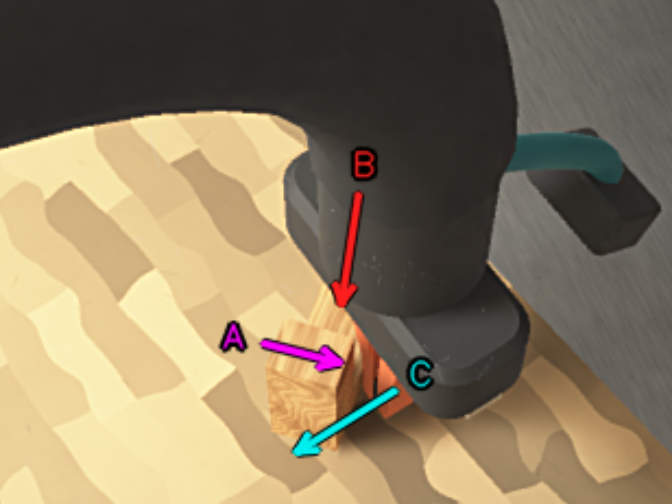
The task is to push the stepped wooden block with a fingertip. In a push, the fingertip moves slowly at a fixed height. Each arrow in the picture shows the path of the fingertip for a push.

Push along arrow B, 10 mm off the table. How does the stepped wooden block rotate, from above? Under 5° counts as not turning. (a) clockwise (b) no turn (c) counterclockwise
b
